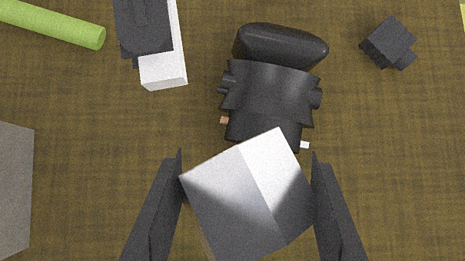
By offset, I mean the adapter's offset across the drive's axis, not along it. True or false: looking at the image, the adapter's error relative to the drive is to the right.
True

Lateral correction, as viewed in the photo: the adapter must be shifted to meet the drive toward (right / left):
Left

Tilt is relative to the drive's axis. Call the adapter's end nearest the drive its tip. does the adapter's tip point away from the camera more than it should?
yes

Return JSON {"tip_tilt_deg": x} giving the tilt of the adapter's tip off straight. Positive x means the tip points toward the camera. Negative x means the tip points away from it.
{"tip_tilt_deg": -2}

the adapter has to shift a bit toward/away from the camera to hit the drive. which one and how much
away, 21.3 mm

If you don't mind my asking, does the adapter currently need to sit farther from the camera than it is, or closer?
farther

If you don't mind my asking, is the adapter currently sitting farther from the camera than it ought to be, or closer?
closer

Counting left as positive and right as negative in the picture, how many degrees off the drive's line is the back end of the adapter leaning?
-17°

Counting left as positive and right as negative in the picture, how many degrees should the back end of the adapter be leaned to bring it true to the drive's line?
17°
